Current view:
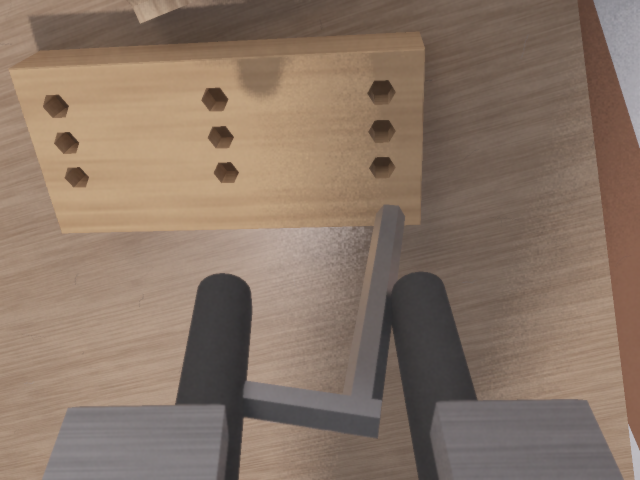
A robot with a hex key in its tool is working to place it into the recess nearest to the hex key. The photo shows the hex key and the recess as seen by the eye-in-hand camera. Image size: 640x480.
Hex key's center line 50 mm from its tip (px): [359, 412]
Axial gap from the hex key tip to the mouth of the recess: 0.024 m
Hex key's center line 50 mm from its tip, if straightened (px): [403, 383]
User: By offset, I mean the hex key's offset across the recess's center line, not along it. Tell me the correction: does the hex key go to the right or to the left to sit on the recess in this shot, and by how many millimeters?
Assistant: To the left, 1 millimeter
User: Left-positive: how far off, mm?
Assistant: -1 mm
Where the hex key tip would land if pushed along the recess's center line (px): [387, 166]
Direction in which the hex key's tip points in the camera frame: [0.18, -0.63, 0.76]
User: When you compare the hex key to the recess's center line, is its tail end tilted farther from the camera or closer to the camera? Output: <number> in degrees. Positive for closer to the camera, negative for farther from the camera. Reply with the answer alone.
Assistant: -8
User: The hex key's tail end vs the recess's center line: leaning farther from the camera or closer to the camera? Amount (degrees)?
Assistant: Farther, 8°
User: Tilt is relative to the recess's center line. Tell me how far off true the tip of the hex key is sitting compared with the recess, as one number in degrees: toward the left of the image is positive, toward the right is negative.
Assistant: -8°
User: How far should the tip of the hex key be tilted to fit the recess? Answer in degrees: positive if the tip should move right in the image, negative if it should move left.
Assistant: -8°
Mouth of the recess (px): [382, 167]
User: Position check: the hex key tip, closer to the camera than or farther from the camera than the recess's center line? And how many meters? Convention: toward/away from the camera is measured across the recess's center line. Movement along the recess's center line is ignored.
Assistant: 0.000 m
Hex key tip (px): [390, 214]
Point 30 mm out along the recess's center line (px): [386, 228]
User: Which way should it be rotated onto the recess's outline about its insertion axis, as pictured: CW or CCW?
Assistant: CCW
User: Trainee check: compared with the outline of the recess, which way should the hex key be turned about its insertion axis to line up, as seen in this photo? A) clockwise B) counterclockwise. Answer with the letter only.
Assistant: B
